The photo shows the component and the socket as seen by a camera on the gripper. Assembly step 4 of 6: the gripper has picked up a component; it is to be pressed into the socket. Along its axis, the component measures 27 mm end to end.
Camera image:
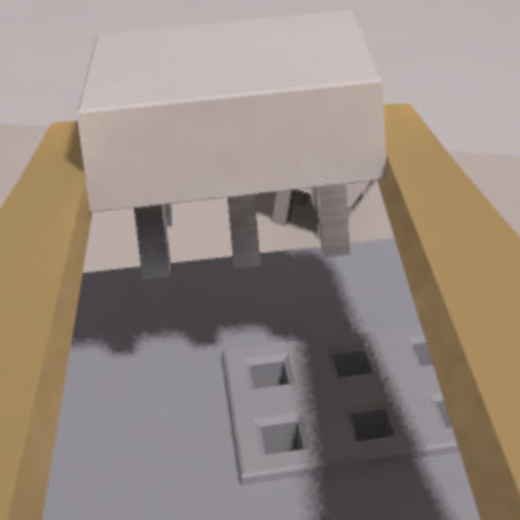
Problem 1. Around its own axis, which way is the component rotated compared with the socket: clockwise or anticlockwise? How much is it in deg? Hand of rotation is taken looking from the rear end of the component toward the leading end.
clockwise, 4 degrees
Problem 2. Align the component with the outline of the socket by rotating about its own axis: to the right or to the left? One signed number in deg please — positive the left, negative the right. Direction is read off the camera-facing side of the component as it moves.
-4
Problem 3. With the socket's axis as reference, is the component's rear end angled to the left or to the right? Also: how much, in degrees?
left, 3 degrees
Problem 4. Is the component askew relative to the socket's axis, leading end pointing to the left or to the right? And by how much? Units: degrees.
right, 3 degrees
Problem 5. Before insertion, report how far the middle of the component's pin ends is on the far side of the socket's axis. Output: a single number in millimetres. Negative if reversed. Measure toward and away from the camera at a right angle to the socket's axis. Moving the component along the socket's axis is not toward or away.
+8.3
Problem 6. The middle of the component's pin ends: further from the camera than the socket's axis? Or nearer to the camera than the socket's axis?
further
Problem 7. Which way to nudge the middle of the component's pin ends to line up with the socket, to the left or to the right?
right
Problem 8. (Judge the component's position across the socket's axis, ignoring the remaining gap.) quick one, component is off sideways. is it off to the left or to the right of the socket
to the left
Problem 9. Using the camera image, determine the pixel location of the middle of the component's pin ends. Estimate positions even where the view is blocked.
(244, 234)
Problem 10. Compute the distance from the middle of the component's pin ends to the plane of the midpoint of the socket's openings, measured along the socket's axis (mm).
19.1 mm
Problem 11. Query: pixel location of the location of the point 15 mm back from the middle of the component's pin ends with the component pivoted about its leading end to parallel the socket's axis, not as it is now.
(242, 137)
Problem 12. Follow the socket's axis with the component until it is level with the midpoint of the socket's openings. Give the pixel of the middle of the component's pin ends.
(247, 350)
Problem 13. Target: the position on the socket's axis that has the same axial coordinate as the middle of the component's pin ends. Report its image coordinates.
(362, 267)
